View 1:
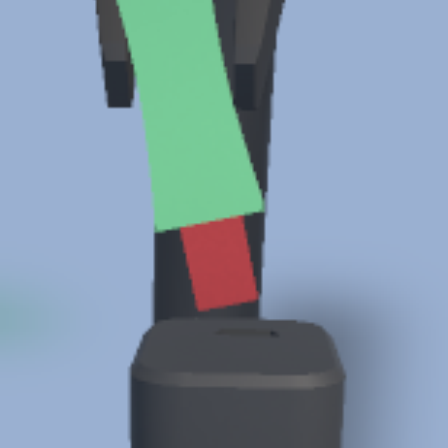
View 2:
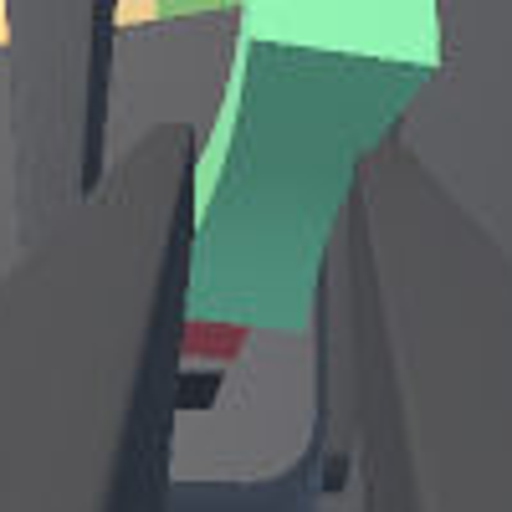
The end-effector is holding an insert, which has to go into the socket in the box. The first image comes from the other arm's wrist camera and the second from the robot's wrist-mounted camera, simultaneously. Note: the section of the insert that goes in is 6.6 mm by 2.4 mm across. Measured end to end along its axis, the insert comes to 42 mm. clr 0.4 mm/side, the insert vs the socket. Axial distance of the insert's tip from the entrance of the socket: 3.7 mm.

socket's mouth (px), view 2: (176, 389)

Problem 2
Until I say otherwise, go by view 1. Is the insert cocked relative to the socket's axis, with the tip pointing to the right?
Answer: yes

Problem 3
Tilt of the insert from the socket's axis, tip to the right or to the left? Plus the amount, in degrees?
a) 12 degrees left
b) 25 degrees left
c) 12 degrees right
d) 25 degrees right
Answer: c
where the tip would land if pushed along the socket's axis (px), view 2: (204, 362)
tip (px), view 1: (228, 302)
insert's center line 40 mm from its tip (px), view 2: (334, 29)
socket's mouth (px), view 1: (246, 332)

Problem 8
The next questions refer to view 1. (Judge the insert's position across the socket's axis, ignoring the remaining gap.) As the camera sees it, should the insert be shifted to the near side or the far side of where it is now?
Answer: the far side

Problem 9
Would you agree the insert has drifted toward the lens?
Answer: Yes
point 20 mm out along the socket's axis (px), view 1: (251, 144)
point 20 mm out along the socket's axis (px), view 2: (166, 278)
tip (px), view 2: (203, 343)

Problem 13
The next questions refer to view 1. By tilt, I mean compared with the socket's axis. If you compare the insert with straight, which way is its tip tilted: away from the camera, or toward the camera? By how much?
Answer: Away from the camera, 5 degrees

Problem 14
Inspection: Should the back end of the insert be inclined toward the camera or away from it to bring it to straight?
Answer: The back end should be inclined 5° away from the camera.
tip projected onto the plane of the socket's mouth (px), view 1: (227, 336)
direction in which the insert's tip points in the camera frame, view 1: [0.19, 0.89, 0.41]
